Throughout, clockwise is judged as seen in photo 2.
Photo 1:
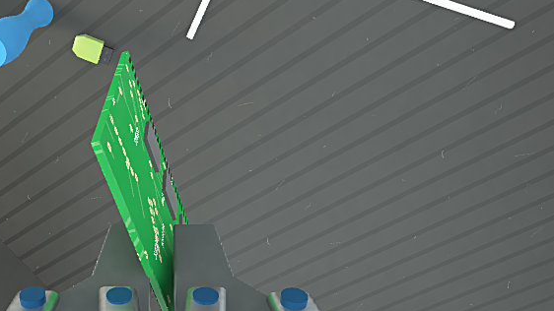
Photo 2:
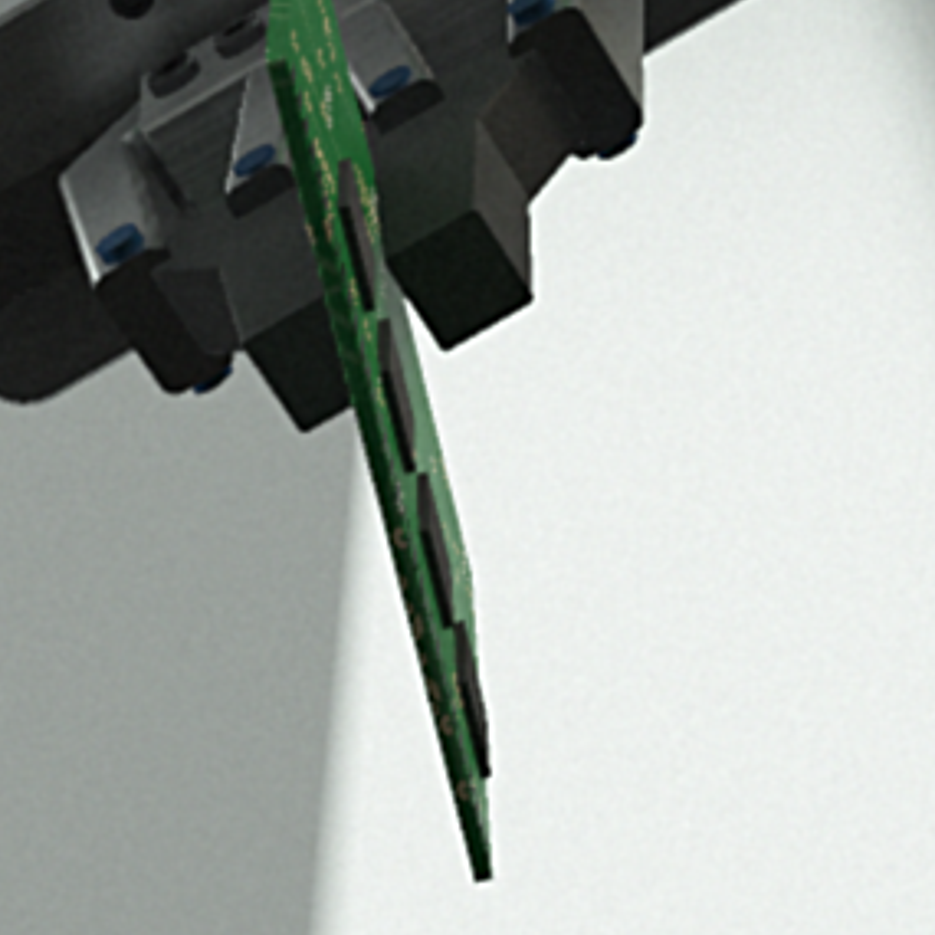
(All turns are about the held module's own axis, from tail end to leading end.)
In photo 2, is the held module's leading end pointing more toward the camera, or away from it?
toward

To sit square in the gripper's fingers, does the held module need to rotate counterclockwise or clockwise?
counterclockwise

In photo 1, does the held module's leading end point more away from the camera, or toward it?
away
